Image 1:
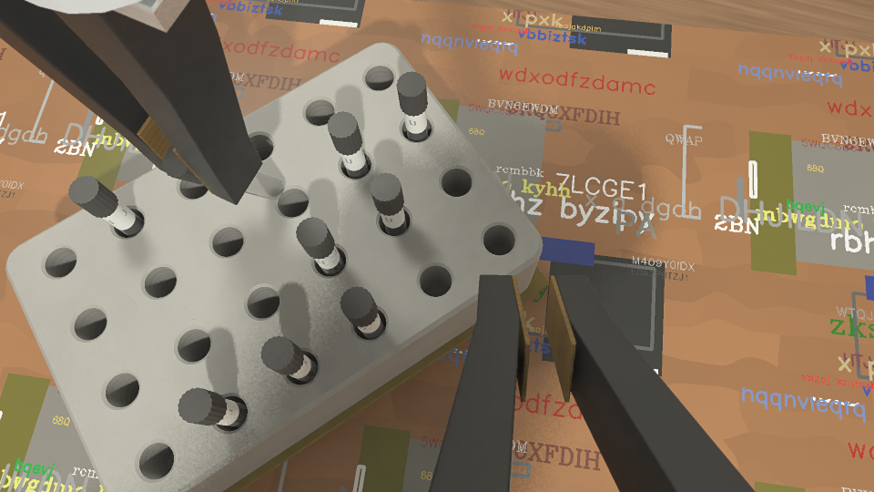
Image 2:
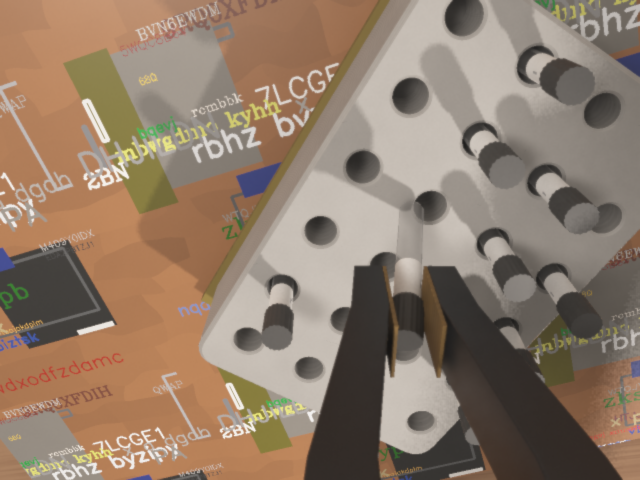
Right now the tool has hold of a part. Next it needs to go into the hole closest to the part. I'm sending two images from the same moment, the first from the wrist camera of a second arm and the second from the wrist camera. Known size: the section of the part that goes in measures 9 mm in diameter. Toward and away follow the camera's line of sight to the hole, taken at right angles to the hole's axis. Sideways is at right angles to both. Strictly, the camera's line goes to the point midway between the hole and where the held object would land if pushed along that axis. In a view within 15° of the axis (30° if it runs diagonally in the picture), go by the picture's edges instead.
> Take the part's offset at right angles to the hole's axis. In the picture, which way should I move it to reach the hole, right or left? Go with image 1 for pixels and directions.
right
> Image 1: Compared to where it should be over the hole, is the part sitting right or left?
left
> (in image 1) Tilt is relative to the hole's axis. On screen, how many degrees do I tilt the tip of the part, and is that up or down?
14°, down
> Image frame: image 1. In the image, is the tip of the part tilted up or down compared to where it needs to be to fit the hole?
up
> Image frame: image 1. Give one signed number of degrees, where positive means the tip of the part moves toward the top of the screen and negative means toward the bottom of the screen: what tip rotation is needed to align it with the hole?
-14
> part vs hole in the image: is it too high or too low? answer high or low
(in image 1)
high
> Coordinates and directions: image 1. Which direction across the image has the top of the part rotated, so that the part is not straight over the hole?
Left
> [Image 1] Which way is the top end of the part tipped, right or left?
It's tipped left.
